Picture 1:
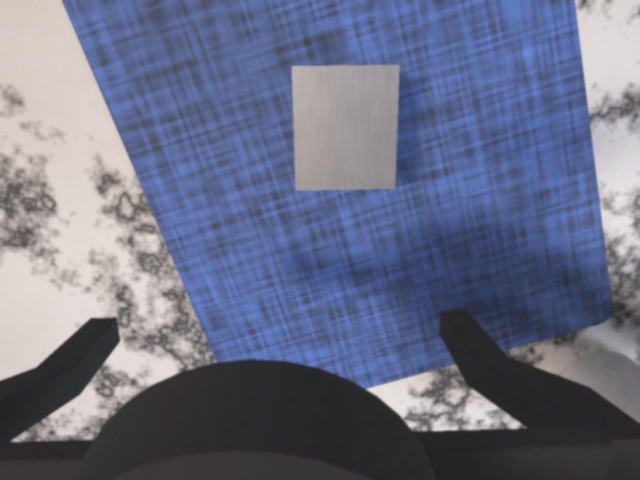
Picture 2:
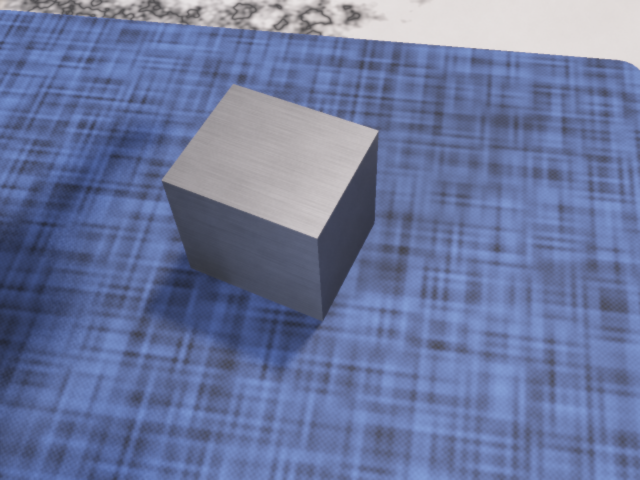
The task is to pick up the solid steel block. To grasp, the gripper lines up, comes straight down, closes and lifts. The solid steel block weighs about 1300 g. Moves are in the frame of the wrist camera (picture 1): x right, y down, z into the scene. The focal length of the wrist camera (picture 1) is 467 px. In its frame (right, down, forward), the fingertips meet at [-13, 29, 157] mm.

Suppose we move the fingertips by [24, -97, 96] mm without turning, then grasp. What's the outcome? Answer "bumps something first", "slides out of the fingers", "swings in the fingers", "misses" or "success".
success

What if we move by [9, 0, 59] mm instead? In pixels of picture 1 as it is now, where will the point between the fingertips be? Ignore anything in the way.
[310, 302]

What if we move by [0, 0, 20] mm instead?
[285, 316]
